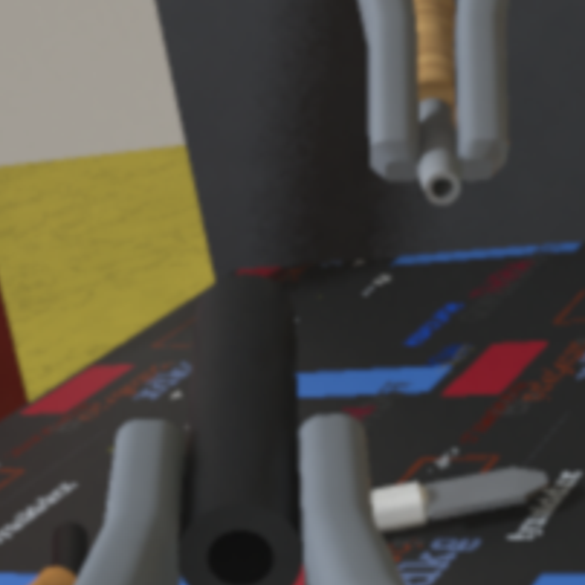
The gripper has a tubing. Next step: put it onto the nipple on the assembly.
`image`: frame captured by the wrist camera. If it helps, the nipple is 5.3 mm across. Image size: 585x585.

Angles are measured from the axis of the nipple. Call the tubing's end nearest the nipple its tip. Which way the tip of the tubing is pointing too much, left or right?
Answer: It points too much to the left.
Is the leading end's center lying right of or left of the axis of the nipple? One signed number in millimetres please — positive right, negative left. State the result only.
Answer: -22
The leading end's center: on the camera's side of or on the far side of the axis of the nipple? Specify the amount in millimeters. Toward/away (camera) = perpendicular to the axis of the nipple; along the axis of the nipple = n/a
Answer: far side, 6 mm
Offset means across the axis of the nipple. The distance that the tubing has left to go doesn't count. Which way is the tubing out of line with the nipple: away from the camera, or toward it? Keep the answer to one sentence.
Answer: It is out of line away from the camera.
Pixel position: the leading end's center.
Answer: [245, 317]
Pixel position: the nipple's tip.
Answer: [442, 188]
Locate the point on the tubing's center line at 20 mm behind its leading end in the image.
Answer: [243, 402]
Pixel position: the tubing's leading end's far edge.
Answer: [246, 362]
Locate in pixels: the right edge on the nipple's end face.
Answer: [459, 188]
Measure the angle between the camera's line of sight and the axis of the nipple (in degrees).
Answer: 20.2 deg
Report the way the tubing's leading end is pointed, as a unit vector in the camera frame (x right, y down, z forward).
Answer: [-0.03, -0.46, 0.89]
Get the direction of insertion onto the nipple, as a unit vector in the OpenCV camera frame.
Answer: [0.01, -0.44, 0.90]
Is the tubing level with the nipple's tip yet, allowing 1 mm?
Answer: no
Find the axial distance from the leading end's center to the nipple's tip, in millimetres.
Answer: 25 mm
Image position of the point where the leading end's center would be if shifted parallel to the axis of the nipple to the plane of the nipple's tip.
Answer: [256, 232]
